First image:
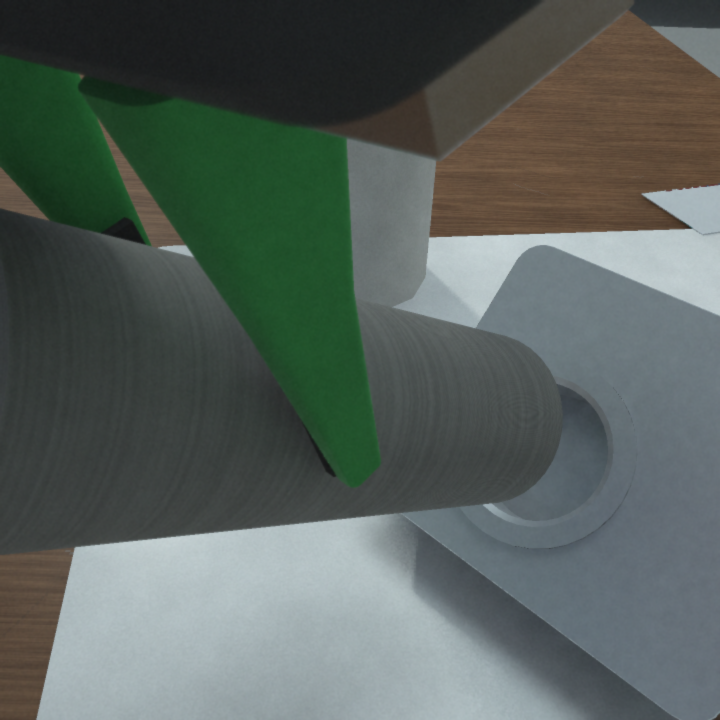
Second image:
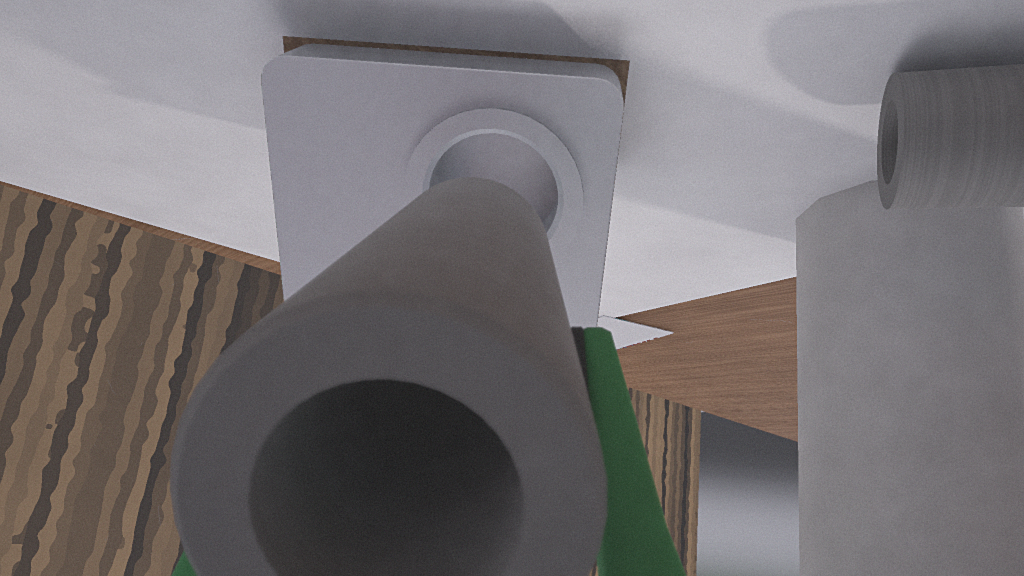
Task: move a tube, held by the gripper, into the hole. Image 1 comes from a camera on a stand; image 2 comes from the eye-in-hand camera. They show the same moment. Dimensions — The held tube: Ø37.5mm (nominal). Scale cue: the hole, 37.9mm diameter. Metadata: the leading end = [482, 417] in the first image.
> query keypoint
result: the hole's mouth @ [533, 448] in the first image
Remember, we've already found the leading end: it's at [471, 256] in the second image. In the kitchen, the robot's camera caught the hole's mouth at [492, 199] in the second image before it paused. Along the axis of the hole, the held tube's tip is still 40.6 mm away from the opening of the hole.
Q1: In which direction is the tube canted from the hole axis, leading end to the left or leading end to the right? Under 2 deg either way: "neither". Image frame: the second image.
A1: neither
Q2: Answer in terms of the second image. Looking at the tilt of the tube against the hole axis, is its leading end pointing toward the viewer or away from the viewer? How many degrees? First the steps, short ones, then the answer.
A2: If it were straight, the tube would be seen about 26° from end-on
It's seen about 11° from end-on
Its back end leans 26 - 11 = 15° toward the viewer, so its leading end points away from the viewer
So: Away, 15 deg
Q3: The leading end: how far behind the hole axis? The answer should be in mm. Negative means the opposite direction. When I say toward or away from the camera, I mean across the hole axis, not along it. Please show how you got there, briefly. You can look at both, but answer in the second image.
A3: The second image: leading end at [471, 256], hole at [492, 199]
The first image: leading end at [482, 417], hole at [533, 448]
Let g be the gap along the axis, d the offset away from the second image's camera, and s the offset to the right in the second image
s ≈ -0.1 mm
In the second image it looks 14.3 mm out along the axis: 0.36 g + 0.93 d = 14.3
In the first image it looks 12.7 mm out along the axis: 0.32 g - 0.26 d + 0.91 s = 12.7
Solving: g = 39.9 mm, d = -0.1 mm
So: -0.1
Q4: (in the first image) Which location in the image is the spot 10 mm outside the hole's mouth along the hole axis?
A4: [522, 441]
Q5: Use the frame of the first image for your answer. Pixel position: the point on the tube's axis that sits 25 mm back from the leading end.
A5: [417, 412]
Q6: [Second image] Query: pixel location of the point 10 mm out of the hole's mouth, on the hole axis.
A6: [487, 211]
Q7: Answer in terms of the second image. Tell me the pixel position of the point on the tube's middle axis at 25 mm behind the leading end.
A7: [463, 278]
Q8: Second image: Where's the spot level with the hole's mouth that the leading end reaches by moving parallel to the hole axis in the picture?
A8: [492, 199]
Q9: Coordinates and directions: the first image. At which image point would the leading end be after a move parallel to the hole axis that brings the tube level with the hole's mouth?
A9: [533, 449]
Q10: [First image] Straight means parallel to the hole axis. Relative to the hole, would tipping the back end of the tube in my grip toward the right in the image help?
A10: Yes
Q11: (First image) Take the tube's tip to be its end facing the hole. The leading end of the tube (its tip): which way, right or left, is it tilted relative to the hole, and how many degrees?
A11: Right, 12°
